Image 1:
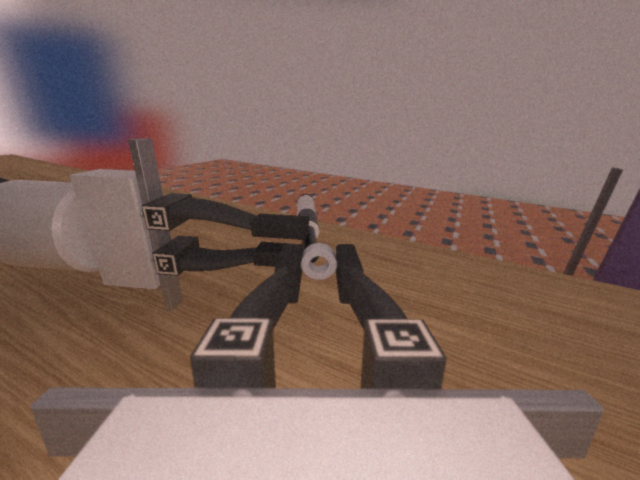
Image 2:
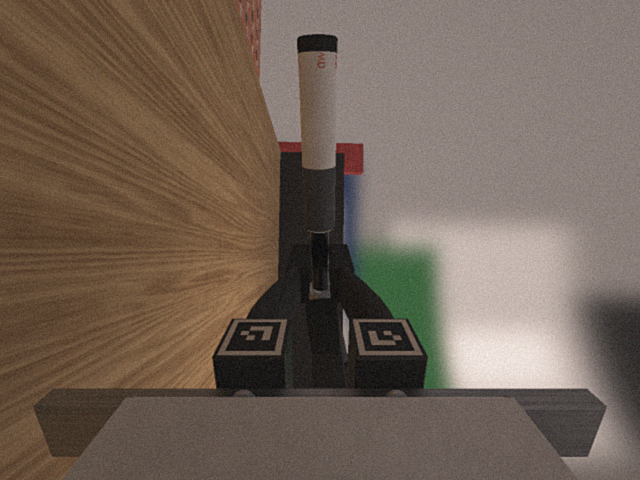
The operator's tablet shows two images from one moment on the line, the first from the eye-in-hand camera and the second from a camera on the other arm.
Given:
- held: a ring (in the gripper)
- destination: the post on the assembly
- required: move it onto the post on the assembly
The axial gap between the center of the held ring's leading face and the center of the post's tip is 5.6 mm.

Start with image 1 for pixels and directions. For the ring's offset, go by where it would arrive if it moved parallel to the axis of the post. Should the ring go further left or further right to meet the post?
left
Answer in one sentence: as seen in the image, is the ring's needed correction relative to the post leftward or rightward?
Its needed correction is leftward.
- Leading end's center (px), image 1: (319, 257)
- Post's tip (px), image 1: (310, 255)
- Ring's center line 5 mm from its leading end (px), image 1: (319, 262)
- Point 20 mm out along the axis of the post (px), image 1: (311, 271)
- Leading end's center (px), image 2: (322, 288)
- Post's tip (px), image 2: (320, 286)
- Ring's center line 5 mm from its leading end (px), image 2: (321, 294)
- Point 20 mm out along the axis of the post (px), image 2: (320, 310)
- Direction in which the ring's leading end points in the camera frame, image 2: [0.05, -0.91, -0.40]
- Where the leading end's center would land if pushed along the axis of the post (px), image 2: (322, 281)
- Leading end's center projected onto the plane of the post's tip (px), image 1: (318, 254)
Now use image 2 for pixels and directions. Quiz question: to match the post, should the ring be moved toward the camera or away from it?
Toward it
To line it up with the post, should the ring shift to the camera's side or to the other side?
the camera's side
